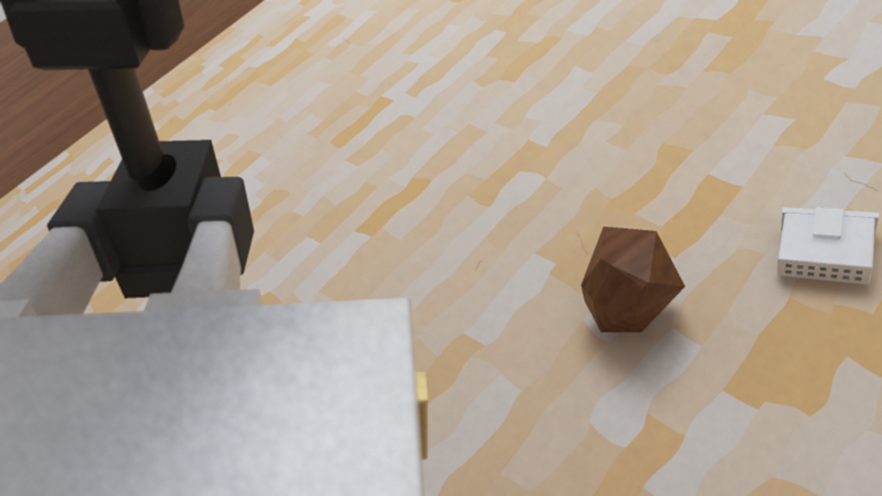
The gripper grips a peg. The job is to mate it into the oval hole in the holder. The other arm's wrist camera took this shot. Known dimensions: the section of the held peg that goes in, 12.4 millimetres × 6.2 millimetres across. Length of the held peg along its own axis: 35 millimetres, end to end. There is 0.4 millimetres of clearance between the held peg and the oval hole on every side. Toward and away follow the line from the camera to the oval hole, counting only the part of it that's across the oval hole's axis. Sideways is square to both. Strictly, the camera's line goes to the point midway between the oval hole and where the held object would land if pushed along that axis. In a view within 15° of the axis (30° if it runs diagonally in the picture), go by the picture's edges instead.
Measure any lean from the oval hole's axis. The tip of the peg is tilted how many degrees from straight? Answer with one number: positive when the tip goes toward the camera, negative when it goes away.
+2°
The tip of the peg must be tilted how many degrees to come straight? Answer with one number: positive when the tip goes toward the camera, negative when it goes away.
-2°
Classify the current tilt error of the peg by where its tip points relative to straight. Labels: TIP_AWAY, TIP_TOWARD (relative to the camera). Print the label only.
TIP_TOWARD
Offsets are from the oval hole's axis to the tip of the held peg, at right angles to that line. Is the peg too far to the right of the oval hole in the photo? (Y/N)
N
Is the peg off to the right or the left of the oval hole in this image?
The left
